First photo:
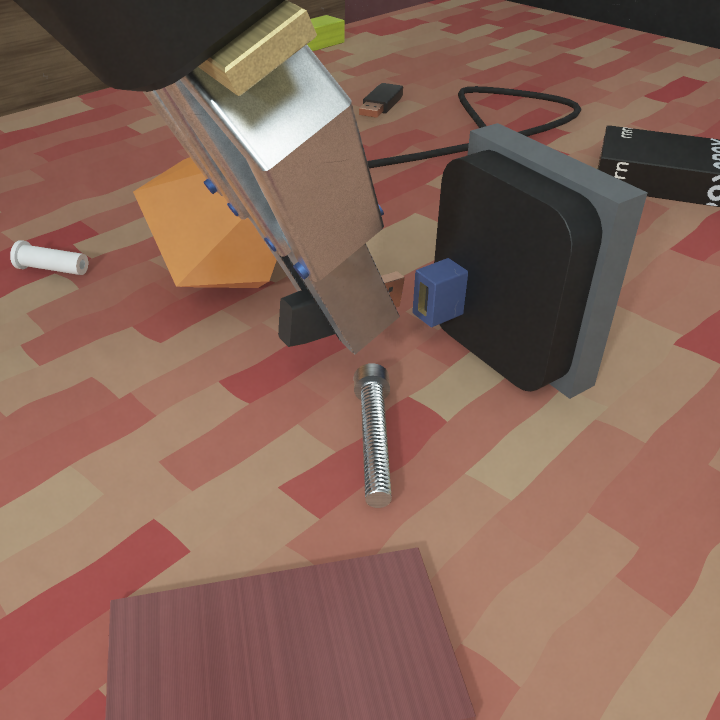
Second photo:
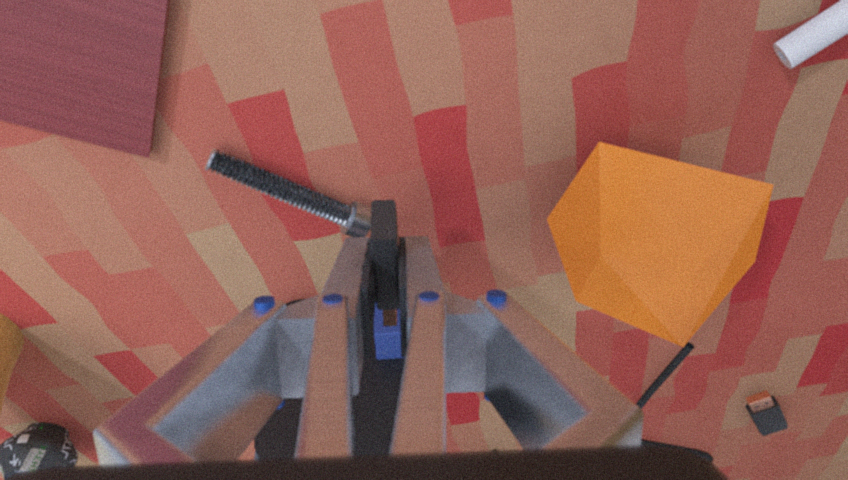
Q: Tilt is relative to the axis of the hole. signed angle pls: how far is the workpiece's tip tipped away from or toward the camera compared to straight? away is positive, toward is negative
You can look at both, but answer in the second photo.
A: +5°
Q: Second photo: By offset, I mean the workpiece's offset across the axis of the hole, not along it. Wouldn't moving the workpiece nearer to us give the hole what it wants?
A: No
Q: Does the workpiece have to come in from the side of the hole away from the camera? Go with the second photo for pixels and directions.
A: No
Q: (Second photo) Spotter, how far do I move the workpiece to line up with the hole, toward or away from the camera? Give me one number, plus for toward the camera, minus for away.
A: -8 mm
